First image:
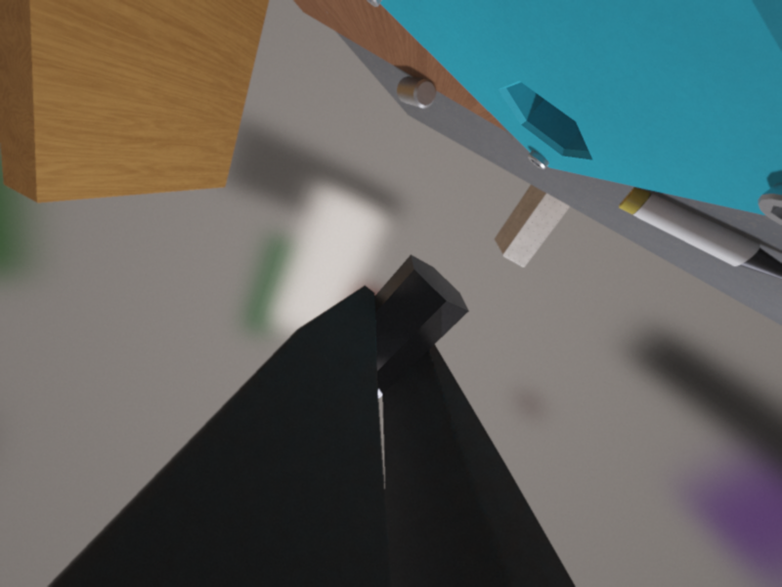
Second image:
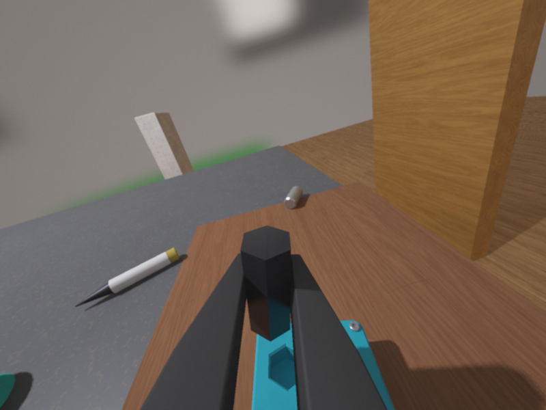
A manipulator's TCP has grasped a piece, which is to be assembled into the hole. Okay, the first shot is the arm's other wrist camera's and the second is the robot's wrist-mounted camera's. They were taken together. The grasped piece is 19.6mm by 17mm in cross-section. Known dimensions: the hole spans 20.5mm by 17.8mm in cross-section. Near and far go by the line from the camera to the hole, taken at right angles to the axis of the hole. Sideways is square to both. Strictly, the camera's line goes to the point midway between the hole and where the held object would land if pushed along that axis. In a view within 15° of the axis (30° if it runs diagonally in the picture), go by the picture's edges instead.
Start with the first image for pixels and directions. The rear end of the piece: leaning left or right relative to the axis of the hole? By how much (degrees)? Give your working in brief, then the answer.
Tip at (439, 281)
20 mm back along its center line: (387, 336)
If it were straight, that would be at (389, 336)
The difference has a component of 1.2 px left
At about 3.81 px/mm, that's 1.2 / 3.81 = 0.3 mm
Its rear end leans asin(0.3 / 20) = 1° that way, so its tip points right
=> 1 deg left

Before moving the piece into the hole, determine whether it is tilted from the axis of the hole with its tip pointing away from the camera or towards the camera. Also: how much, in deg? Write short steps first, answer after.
Tip at (439, 281)
20 mm back along its center line: (387, 336)
If it were straight, that would be at (389, 336)
The difference has a component of 1.3 px towards the camera
At about 1.8 px/mm, that's 1.3 / 1.8 = 0.7 mm
Its rear end leans asin(0.7 / 20) = 2° that way, so its tip points away from the camera
=> 2 deg away

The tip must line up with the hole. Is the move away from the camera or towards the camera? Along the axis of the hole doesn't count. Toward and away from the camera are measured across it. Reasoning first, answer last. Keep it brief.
The first image: tip at (439, 281), hole at (543, 123)
The second image: tip at (270, 319), hole at (287, 365)
Let g be the gap along the axis, d the offset away from the first image's camera, and s the offset to the right in the first image
s ≈ 5.8 mm
In the first image it looks 36.3 mm out along the axis: 0.97 g + 0.26 d - 0.01 s = 36.3
In the second image it looks 16.7 mm out along the axis: 0.45 g + 0.84 d - 0.32 s = 16.7
Solving: g = 36.9 mm, d = 2.3 mm
=> Towards
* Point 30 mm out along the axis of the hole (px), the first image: (438, 244)
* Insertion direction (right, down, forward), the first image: [0.60, -0.71, -0.37]
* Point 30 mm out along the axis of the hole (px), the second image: (285, 329)
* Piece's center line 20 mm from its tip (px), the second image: (268, 288)
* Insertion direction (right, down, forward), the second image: [0.06, 0.89, 0.45]
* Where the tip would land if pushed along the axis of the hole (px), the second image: (275, 365)
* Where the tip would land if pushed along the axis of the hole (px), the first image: (564, 145)

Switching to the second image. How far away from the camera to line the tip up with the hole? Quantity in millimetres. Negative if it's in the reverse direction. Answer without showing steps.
-0.6
